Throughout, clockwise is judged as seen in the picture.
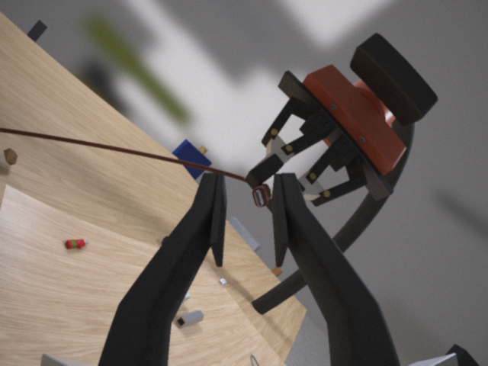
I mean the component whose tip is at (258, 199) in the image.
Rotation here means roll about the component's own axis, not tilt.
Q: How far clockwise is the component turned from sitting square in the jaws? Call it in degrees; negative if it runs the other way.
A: 24
